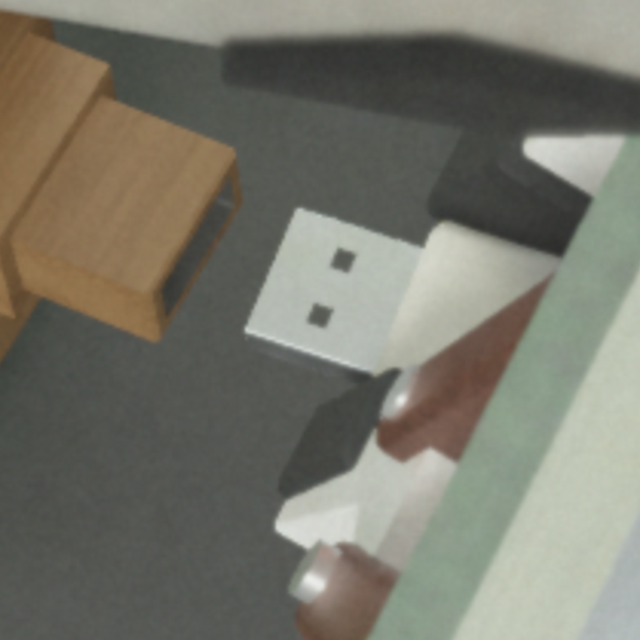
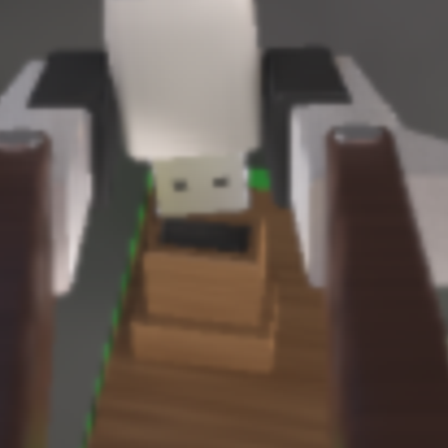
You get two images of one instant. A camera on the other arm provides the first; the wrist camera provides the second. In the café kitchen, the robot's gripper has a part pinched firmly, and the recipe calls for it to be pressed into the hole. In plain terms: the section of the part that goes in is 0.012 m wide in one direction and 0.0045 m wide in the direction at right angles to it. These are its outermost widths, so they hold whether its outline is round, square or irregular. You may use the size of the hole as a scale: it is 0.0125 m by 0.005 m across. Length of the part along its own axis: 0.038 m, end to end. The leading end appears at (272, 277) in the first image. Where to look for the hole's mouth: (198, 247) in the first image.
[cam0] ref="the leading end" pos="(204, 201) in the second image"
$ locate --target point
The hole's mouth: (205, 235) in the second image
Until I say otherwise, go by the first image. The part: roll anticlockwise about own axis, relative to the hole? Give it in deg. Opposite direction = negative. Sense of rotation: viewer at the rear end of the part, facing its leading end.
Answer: +9
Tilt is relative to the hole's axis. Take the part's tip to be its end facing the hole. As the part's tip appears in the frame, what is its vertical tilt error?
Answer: Tip tilted down
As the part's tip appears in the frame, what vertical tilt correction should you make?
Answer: Tip tilted up
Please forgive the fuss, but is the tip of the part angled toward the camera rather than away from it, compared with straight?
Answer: Yes
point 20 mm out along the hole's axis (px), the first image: (411, 333)
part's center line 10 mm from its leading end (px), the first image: (382, 313)
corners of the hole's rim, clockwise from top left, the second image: (163, 216), (252, 225), (247, 254), (157, 244)
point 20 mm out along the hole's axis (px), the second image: (201, 130)
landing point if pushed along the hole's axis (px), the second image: (205, 236)
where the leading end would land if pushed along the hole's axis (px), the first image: (197, 247)
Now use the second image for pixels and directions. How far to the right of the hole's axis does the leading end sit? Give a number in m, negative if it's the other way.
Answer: 0.000
